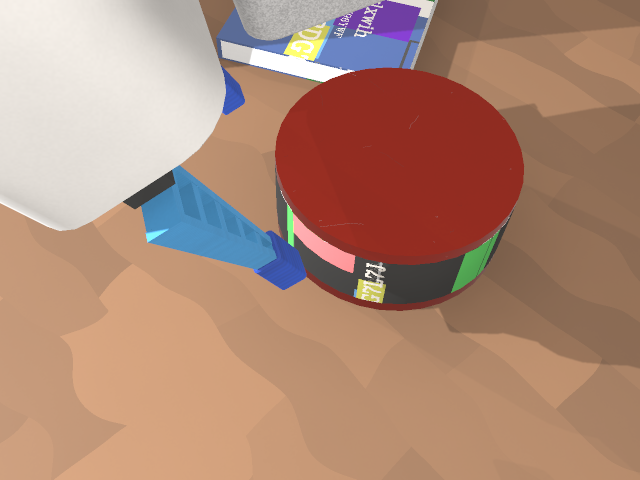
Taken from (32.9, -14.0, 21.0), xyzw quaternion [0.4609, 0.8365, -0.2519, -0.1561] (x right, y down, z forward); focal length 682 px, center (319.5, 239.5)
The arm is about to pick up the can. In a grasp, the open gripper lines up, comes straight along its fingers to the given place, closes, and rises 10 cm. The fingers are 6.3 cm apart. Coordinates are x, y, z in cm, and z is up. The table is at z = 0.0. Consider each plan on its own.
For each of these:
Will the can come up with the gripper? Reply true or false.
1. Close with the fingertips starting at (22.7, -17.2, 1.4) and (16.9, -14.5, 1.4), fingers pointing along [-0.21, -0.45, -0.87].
false
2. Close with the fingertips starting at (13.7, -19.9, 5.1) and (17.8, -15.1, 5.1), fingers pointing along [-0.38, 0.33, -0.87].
false
